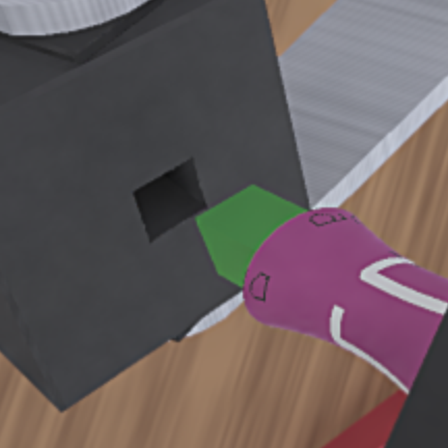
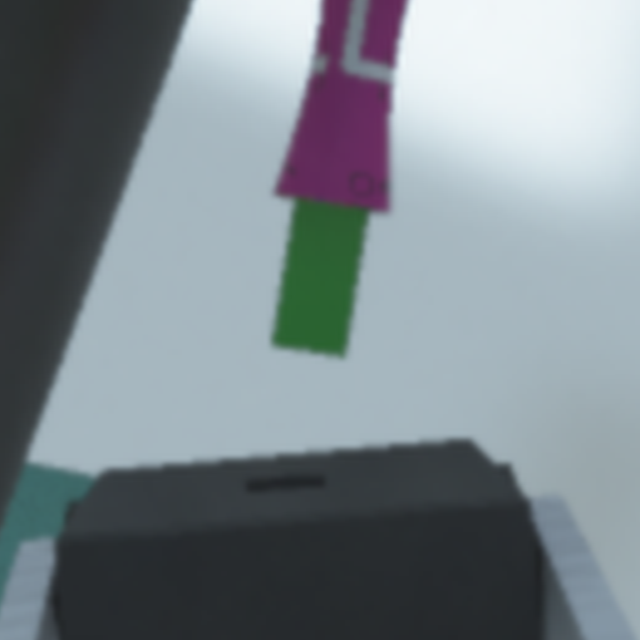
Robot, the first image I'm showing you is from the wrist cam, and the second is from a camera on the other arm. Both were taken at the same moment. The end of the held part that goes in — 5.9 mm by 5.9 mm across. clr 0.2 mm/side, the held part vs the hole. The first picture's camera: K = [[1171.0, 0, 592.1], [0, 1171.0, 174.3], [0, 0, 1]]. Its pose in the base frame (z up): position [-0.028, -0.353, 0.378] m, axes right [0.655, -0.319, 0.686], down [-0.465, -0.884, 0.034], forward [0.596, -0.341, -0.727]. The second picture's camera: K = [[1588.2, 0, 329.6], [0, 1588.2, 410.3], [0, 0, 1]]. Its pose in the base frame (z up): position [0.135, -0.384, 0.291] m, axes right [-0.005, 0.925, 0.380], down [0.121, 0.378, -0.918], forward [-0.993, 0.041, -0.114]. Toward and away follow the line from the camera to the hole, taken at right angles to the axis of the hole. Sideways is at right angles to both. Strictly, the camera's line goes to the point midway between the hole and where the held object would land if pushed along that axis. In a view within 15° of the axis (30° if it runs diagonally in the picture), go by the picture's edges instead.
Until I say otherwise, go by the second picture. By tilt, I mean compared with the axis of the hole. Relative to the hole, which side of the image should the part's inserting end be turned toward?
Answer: Right
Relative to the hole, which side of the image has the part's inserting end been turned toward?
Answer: Left
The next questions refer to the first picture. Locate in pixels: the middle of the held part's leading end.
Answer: [233, 228]
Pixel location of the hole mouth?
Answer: [171, 200]
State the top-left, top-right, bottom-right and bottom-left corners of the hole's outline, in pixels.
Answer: [133, 192], [192, 157], [207, 207], [150, 242]
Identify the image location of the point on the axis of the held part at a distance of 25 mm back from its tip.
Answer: [408, 320]
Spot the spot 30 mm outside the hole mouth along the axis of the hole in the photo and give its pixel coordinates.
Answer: [383, 362]
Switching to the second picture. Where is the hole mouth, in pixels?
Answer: [284, 482]
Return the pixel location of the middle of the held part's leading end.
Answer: [307, 350]
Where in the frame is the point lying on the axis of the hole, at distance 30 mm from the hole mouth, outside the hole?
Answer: [251, 100]
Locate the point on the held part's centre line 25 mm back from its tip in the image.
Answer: [359, 31]
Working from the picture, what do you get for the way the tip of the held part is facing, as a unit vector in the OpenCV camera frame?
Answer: [-0.16, 0.98, 0.09]
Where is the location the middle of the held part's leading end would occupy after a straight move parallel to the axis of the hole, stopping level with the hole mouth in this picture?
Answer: [318, 480]
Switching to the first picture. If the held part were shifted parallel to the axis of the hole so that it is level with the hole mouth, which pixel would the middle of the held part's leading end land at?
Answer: [166, 177]
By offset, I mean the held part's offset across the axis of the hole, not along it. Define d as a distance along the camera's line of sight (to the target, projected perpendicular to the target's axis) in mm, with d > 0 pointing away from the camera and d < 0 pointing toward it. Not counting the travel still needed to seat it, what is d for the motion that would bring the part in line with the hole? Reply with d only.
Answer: 2.3
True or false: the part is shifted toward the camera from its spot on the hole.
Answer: True
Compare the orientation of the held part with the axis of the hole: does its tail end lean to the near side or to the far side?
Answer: near side
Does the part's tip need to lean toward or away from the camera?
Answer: It needs to lean toward the camera.
